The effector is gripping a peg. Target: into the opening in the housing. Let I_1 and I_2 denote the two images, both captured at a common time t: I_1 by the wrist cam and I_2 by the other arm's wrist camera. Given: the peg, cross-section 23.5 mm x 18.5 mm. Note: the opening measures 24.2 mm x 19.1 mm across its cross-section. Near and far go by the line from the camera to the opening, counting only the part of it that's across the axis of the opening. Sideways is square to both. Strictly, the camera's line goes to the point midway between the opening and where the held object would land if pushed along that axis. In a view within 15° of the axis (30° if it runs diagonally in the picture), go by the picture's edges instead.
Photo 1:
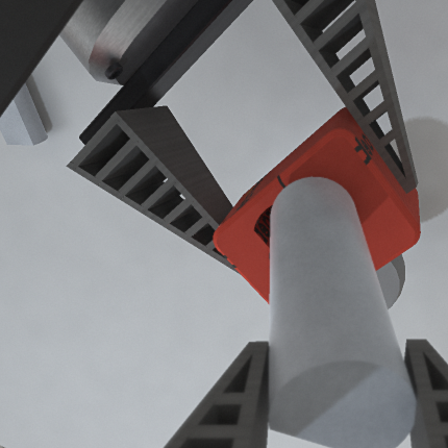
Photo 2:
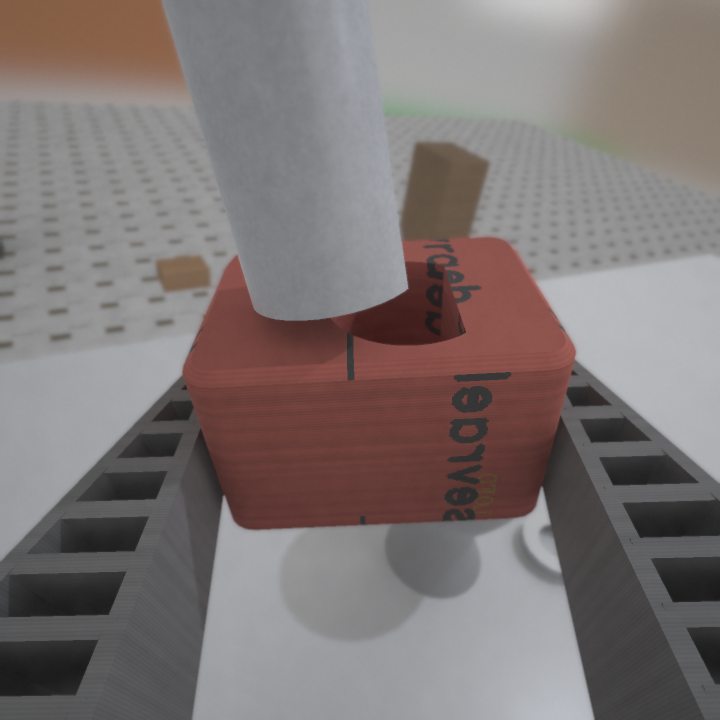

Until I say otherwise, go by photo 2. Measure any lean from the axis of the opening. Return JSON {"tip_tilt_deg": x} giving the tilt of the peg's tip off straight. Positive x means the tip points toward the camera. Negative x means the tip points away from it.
{"tip_tilt_deg": 9}
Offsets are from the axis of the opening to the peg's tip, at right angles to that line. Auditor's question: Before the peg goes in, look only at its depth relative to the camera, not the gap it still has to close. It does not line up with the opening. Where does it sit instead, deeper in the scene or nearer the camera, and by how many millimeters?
Nearer the camera, 2.5 mm
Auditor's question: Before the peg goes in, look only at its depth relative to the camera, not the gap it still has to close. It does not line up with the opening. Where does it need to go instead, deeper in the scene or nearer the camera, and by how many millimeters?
Deeper in the scene, 2.5 mm
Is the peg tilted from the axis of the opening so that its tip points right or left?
Right
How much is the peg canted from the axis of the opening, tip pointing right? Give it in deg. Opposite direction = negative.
7
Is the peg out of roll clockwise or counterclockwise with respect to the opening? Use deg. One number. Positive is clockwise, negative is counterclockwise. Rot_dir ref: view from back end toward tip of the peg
-23
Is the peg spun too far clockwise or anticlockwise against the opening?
anticlockwise
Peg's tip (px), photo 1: (313, 220)
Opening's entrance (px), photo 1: (294, 242)
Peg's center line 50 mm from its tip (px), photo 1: (329, 324)
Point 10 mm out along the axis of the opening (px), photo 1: (287, 256)
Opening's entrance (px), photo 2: (406, 298)
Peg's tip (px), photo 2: (334, 284)
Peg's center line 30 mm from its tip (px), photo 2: (281, 35)
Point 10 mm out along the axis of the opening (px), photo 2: (407, 235)
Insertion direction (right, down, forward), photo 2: [0.05, 0.79, 0.61]
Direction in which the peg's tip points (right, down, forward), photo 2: [0.18, 0.87, 0.46]
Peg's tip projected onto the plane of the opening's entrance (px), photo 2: (337, 310)
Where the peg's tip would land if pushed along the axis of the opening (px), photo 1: (315, 214)
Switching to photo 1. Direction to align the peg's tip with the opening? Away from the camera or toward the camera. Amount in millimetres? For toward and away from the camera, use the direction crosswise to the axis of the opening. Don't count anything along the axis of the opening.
Away, 10.3 mm
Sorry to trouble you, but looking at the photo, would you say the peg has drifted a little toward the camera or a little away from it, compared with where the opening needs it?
toward
